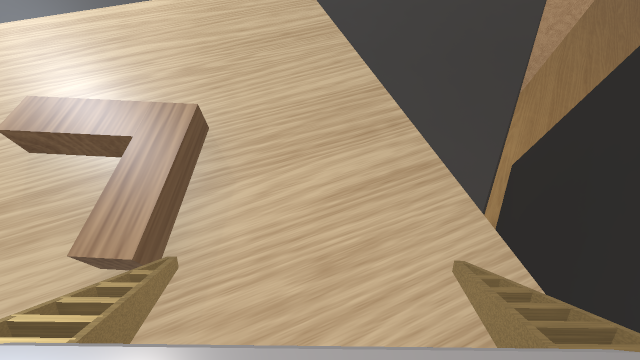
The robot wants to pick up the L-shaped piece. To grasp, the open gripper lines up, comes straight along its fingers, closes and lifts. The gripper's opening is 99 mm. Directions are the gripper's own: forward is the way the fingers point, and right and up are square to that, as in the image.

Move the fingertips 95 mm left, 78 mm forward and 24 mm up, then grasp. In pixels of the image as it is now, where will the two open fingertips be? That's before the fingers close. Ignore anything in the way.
[78, 149] and [243, 151]

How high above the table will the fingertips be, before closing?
15 mm

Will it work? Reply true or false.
true

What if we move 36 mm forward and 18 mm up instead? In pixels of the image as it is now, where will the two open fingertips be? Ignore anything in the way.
[211, 181] and [423, 185]

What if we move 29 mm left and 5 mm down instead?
[99, 272] and [372, 276]

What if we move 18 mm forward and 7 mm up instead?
[197, 221] and [435, 224]

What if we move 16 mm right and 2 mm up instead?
[223, 257] and [499, 261]

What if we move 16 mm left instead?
[132, 261] and [408, 265]

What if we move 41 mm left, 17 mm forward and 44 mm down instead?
[121, 320] and [333, 323]

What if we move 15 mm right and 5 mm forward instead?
[225, 254] and [486, 258]
